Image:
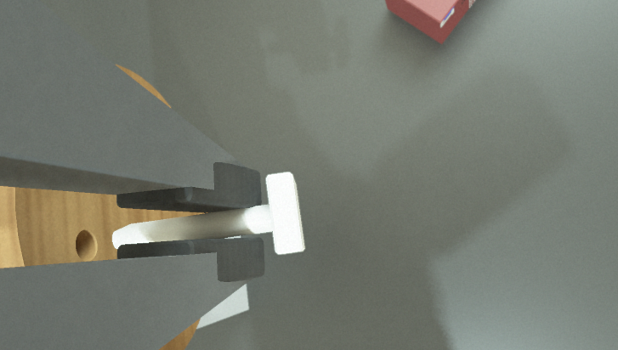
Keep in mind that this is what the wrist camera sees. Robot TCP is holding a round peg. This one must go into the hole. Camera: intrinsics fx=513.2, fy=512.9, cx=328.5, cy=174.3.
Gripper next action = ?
Tilt the round peg's rear end 14° to the near side, pivoting on its leading end. Move the round peg 1 mm to the far side. Then push it straight in.
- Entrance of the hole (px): (86, 245)
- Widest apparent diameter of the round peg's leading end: 18 px
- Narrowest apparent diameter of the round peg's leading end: 7 px
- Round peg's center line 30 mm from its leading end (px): (261, 219)
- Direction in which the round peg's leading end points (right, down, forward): [-0.99, 0.14, -0.03]
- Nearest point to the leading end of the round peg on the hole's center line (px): (120, 240)
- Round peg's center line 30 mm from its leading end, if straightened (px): (252, 218)
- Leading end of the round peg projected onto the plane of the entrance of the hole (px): (82, 245)
